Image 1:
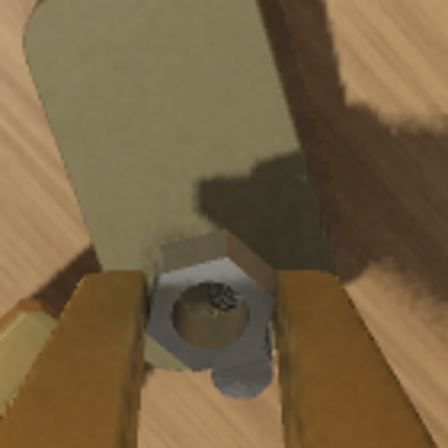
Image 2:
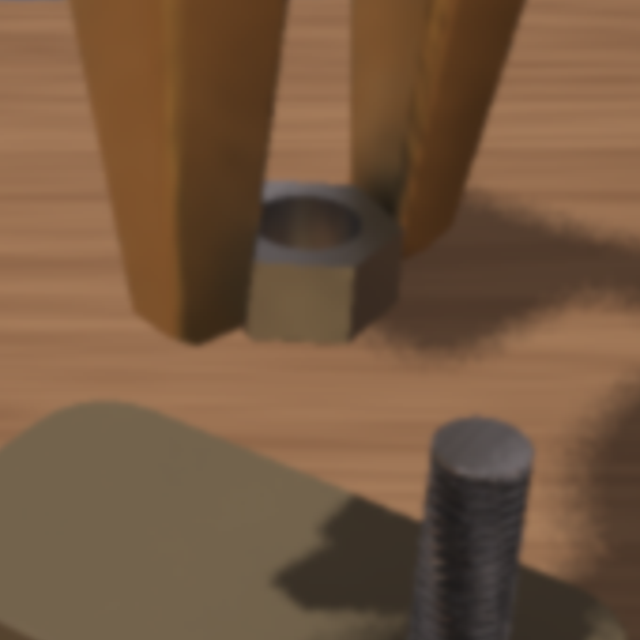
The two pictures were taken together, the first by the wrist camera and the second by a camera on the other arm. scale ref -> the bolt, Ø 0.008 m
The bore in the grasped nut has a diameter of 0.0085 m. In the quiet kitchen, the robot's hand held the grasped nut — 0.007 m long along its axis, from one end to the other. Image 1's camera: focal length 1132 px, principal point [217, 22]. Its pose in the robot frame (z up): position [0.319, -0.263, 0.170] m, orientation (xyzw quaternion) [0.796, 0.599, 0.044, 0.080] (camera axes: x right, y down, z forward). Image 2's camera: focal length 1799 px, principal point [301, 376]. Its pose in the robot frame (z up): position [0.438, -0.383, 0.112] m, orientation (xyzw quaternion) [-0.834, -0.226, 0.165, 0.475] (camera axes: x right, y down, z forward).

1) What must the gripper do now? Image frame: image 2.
Shift the grasped nut 14.6 mm right and 8.3 mm closer to the camera. Then guide it straight on.
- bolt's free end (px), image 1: [242, 374]
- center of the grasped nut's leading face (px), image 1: [210, 283]
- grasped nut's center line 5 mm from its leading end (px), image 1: [210, 307]
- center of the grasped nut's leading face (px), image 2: [301, 299]
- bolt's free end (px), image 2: [482, 444]
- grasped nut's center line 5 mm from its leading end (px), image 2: [304, 243]
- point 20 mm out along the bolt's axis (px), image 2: [513, 206]
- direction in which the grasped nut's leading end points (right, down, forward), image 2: [-0.05, 0.83, 0.55]
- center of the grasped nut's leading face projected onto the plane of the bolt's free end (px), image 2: [297, 366]
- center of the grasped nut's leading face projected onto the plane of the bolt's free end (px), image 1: [209, 257]
